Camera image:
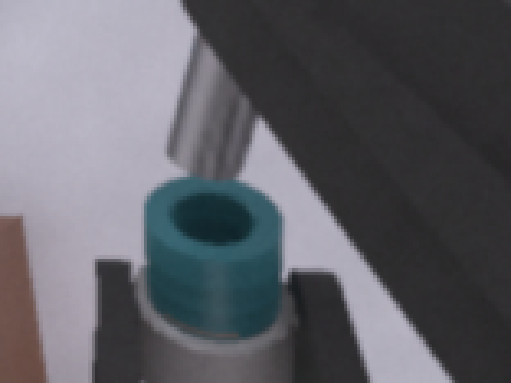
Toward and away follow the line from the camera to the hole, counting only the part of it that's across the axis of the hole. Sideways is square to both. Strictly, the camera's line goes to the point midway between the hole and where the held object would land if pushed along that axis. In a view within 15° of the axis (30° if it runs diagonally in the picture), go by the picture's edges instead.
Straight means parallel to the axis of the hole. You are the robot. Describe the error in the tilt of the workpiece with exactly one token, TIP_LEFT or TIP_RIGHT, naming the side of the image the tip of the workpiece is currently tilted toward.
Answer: TIP_LEFT
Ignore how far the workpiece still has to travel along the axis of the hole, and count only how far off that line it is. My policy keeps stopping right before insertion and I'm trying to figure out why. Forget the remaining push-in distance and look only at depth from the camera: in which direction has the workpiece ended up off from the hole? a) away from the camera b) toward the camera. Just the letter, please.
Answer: a
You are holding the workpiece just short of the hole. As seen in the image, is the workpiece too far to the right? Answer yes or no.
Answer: No
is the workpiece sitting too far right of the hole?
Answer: no
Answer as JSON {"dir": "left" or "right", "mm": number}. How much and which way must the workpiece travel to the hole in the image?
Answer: {"dir": "right", "mm": 0.8}
